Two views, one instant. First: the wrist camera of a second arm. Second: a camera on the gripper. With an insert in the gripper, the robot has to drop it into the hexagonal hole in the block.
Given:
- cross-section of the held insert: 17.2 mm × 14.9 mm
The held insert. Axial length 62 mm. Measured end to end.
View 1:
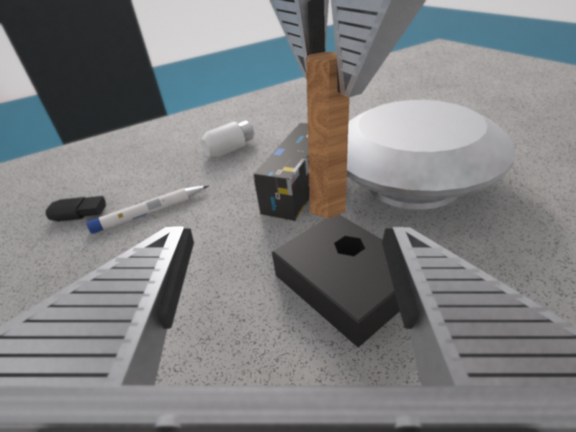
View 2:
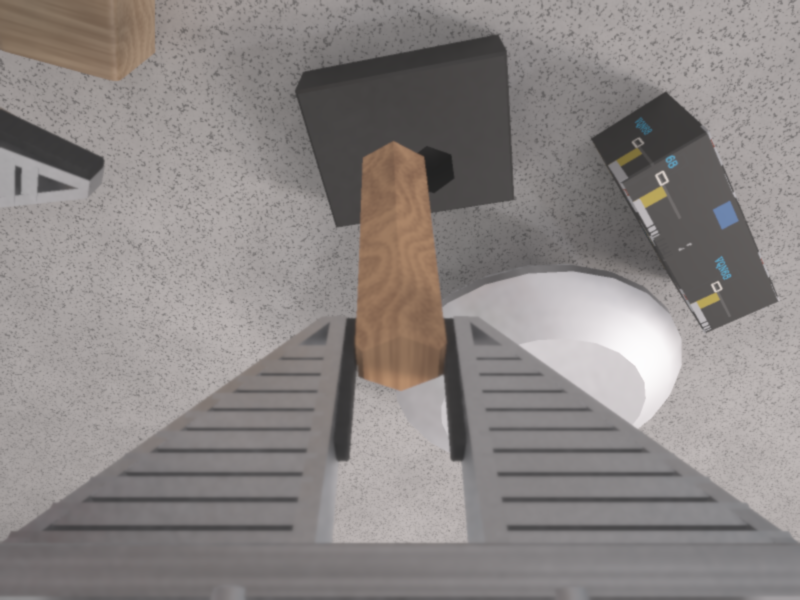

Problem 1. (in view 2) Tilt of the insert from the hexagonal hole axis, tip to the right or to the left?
left
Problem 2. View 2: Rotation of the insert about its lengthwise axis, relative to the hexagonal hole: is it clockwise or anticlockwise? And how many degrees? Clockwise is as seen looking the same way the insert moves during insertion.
clockwise, 10 degrees
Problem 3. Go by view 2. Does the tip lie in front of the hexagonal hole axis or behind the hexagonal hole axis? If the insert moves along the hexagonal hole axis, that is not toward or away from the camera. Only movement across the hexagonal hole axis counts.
in front
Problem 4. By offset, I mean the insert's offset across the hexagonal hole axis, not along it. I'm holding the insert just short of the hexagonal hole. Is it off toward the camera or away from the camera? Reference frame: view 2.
It's off toward the camera.
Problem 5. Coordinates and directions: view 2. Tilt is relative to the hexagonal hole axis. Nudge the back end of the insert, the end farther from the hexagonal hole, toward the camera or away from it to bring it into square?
Toward the camera
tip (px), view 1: x=327, y=209
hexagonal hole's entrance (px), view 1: x=349, y=245
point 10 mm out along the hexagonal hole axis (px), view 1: x=349, y=231
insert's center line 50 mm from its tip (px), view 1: x=327, y=92
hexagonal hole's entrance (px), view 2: x=430, y=170
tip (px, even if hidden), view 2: x=393, y=170
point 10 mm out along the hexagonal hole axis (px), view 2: x=431, y=184
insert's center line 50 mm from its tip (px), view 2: x=399, y=312
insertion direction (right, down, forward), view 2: [0.00, -0.64, 0.77]
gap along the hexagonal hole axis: 40.7 mm
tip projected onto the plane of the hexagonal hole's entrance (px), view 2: x=395, y=110
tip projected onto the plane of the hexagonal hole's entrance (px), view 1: x=330, y=274
